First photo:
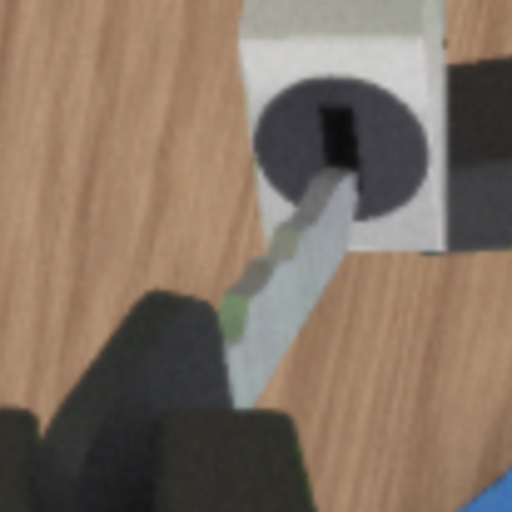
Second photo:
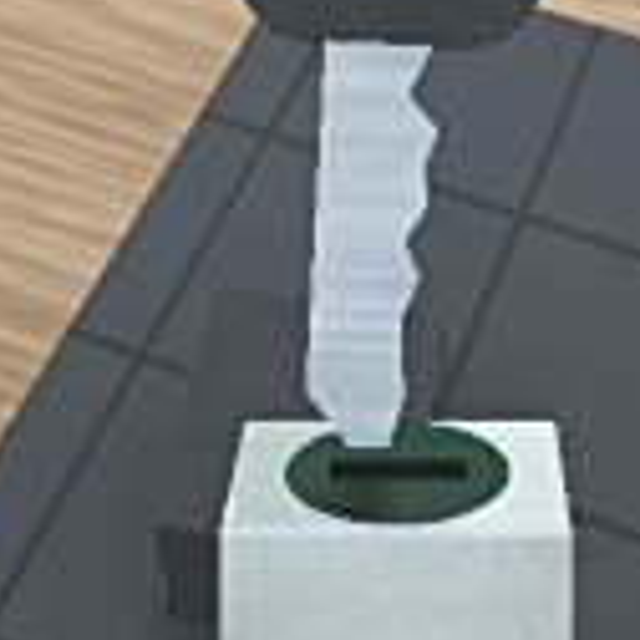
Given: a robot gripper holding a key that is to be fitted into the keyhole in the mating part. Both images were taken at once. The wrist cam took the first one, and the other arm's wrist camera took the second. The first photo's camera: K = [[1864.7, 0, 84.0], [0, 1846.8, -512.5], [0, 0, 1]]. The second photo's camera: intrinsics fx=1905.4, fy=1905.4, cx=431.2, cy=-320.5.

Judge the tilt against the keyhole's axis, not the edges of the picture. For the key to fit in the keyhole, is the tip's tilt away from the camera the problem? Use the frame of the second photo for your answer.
No
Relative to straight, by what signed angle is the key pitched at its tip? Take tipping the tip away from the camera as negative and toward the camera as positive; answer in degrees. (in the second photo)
+18°
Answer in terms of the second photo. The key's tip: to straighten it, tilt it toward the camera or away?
Away, by 18°.
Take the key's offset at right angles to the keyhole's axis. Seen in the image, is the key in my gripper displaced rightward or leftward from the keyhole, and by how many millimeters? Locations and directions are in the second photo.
Leftward, 2 mm
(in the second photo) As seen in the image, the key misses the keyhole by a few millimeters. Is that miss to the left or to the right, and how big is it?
To the left, 2 mm
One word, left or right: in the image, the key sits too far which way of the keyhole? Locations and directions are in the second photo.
left
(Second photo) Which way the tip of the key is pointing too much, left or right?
It points too much to the left.
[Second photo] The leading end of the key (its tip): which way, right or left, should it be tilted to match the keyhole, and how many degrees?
Right, 3°
